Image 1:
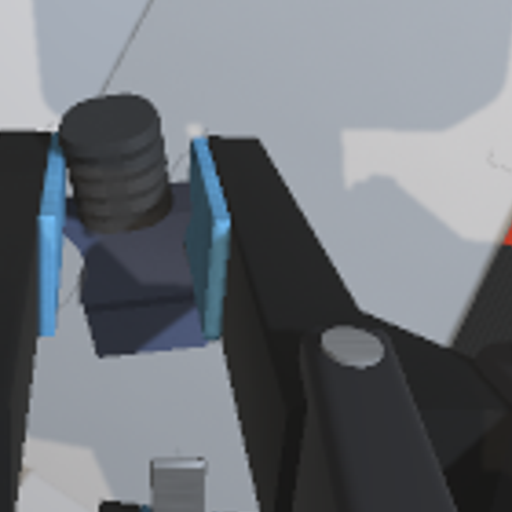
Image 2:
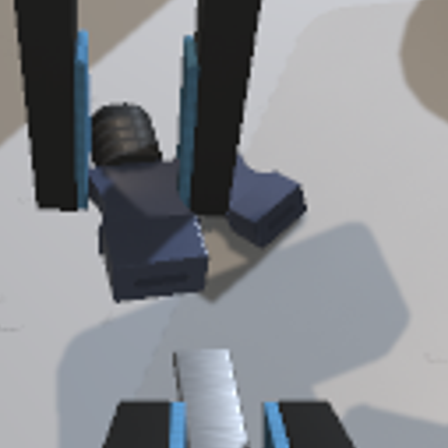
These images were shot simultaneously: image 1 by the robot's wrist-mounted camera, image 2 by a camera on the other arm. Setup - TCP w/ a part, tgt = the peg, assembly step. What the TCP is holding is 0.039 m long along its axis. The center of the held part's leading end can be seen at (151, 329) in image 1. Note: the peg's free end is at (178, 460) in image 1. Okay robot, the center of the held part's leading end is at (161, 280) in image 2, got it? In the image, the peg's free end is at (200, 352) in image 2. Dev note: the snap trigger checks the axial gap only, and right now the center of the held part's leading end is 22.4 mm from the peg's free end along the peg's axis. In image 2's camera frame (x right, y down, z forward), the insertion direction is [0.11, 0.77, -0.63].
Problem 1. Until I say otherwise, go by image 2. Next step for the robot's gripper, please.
Swing the part's tail end 6° to the right and 11° away from the viewer, pivoting on its leading end. Move the part 0.45 cm to the right and 0.40 cm toward the viewer. Then push it straight on.
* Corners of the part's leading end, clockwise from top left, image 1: (97, 311), (203, 299), (208, 347), (96, 359)
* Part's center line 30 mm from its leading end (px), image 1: (118, 175)
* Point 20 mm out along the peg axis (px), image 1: (178, 362)
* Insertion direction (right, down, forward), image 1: [0.04, 0.87, 0.49]
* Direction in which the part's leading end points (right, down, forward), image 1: [0.17, 0.76, 0.63]
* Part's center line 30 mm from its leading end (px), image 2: (127, 158)
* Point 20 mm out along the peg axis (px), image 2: (186, 267)
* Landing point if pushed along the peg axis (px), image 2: (174, 374)
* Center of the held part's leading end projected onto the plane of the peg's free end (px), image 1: (153, 438)
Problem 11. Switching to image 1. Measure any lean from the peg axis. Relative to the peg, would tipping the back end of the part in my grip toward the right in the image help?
Yes
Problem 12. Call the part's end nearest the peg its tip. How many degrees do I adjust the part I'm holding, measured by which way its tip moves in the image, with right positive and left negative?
-7°
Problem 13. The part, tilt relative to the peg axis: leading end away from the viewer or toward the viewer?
Away
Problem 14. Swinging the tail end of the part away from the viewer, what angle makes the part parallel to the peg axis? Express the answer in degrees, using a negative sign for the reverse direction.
10
